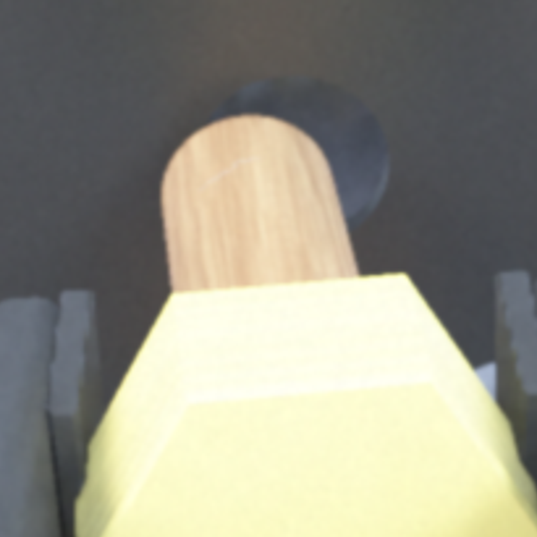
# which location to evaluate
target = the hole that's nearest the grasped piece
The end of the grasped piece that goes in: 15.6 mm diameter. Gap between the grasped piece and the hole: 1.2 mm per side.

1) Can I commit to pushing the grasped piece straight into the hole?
Not yet. Swing the grasped piece's rear end 5° left, pivoting on its tip. Shift the grasped piece 4.3 mm right. Then push it straight in.
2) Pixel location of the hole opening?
[292, 164]
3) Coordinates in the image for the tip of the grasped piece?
[246, 184]
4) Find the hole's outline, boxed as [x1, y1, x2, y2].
[195, 76, 388, 249]
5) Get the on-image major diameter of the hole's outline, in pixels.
194 px
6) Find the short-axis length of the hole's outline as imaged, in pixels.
173 px
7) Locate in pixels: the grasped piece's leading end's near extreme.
[244, 127]
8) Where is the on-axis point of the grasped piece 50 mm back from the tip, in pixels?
[305, 496]
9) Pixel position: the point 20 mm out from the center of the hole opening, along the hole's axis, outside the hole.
[297, 272]
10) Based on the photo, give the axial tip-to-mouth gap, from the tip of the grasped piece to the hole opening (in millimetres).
2.2 mm
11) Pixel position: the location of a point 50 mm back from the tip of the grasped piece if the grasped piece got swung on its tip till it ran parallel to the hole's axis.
[247, 505]
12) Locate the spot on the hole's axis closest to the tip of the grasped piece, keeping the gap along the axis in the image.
[292, 175]
